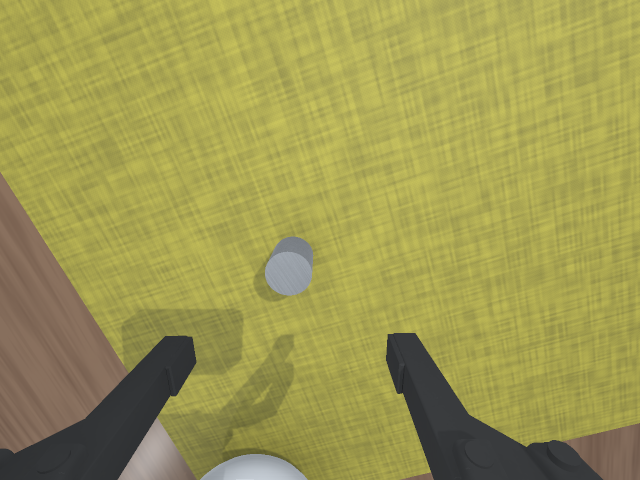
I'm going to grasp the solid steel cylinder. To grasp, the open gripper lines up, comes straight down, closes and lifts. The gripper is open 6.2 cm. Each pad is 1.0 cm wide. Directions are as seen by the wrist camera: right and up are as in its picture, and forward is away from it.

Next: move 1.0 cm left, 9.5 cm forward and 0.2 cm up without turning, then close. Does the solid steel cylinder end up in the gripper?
No.
